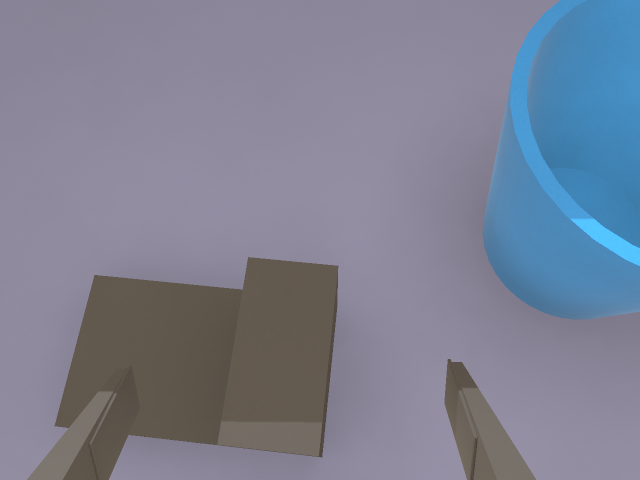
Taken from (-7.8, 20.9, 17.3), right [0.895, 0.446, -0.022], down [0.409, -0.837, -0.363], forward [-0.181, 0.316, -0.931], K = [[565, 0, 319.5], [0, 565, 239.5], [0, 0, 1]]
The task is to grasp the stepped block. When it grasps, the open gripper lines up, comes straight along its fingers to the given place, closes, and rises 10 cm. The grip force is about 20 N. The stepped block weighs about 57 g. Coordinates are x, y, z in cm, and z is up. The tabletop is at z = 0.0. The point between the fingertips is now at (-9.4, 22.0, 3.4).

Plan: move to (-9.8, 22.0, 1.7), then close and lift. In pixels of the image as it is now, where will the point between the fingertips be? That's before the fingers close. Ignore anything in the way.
(282, 386)

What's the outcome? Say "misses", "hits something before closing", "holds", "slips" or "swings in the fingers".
holds
